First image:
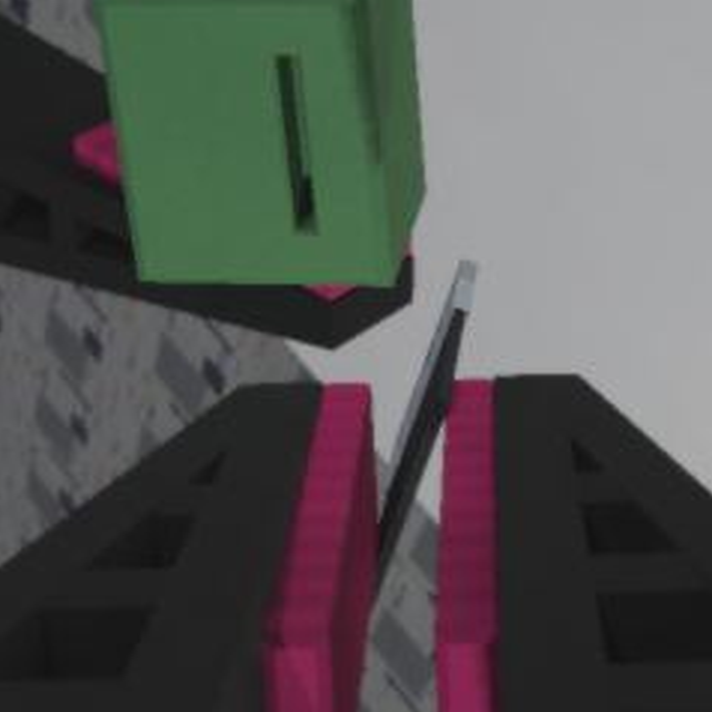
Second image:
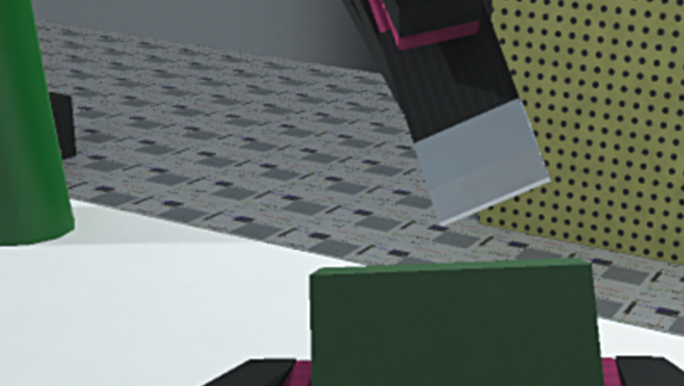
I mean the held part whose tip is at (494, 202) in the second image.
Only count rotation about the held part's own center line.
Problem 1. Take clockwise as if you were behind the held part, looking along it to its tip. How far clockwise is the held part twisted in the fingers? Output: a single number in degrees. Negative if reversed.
+21
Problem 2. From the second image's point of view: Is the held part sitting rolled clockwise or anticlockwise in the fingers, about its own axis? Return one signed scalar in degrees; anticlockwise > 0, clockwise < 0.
+21
